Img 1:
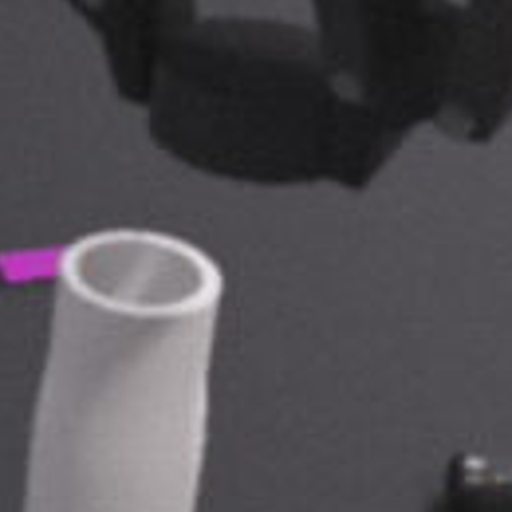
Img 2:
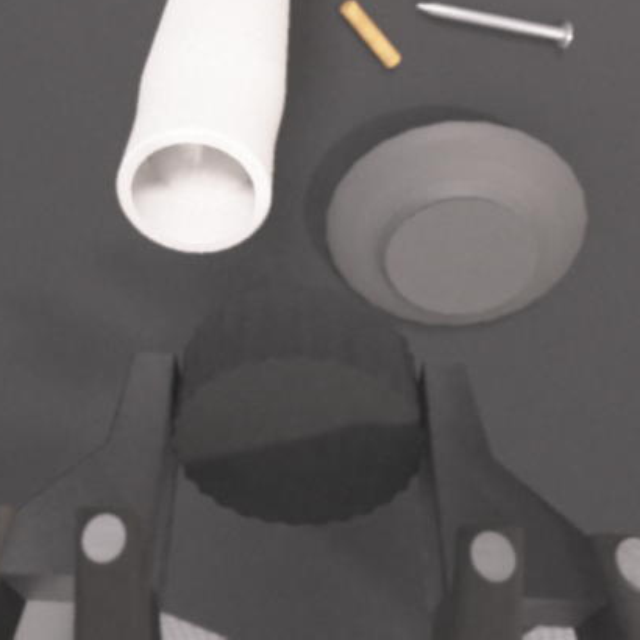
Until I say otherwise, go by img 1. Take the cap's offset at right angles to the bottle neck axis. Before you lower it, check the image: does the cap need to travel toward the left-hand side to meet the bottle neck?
Yes

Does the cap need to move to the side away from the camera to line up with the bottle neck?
Yes
